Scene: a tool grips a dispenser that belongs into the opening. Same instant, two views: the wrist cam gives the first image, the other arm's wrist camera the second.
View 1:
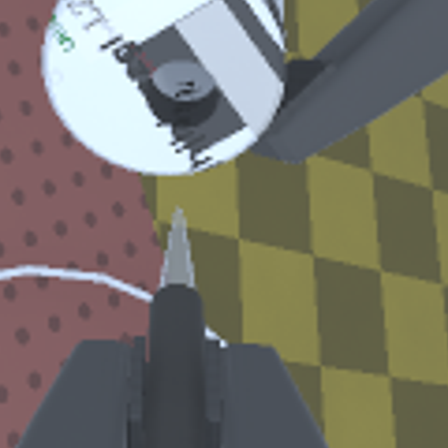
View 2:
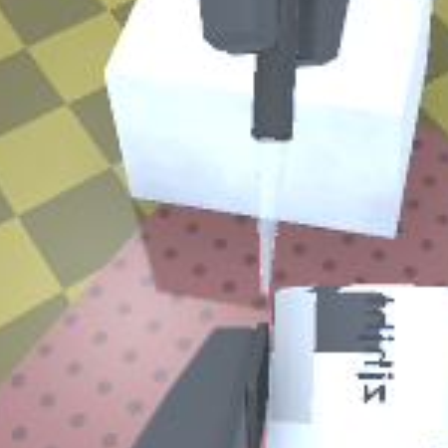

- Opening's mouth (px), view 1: (182, 94)
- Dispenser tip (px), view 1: (178, 210)
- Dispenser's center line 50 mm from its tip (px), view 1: (175, 391)
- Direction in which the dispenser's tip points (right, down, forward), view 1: [0.05, -0.29, 0.96]
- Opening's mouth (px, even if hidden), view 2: (355, 292)
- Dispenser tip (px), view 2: (264, 293)
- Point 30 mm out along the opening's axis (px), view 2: (358, 125)
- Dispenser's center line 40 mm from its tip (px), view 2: (274, 84)
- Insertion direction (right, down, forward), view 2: [-0.02, 0.95, -0.31]
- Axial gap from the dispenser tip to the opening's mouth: 0 mm
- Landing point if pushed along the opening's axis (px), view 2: (264, 295)
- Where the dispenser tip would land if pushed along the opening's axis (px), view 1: (178, 210)
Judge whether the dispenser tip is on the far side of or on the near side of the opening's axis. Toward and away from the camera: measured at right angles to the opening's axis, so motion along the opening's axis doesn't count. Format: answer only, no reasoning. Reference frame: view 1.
Far side
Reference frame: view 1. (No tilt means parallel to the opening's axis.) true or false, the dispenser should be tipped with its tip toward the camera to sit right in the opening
true
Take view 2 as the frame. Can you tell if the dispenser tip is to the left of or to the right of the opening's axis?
Left
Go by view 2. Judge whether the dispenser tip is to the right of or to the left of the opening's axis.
Left
